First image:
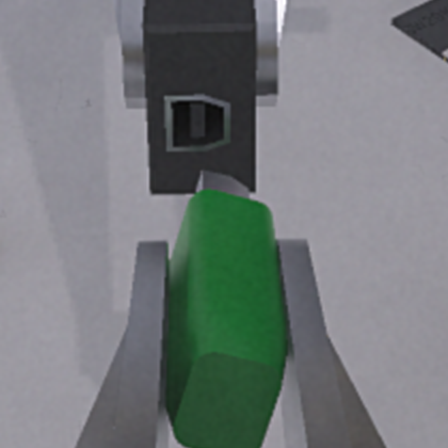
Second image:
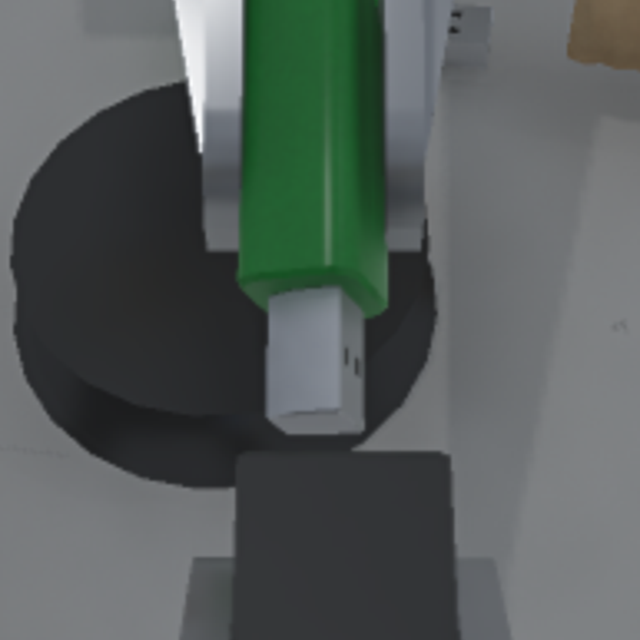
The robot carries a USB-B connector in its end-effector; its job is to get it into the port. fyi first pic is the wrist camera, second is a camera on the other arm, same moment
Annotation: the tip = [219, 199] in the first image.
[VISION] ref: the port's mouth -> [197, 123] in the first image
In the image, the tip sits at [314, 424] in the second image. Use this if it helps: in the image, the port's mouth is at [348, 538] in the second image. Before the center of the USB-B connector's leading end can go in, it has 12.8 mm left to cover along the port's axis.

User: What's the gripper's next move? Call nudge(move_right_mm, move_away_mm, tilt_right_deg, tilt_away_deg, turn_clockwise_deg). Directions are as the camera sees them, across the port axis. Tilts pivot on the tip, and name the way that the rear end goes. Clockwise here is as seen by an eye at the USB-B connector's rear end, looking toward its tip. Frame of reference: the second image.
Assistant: nudge(3.0, -4.0, 0, 13, -17)
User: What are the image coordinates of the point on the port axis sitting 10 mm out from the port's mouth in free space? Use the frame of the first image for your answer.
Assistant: [198, 165]
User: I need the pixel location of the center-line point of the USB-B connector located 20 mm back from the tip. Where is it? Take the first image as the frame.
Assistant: [222, 272]
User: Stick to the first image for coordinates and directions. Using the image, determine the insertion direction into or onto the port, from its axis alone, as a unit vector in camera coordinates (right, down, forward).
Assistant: [-0.01, -0.46, 0.89]
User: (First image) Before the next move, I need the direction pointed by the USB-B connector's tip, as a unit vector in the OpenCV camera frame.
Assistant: [-0.01, -0.25, 0.97]
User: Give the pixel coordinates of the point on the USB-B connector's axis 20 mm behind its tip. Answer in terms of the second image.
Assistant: [314, 220]
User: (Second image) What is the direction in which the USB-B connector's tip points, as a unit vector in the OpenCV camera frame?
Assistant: [0.00, 0.91, -0.42]
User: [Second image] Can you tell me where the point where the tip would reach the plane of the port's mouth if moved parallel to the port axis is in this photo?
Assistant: [313, 557]
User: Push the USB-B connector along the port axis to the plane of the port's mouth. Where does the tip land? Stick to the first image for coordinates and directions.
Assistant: [217, 144]
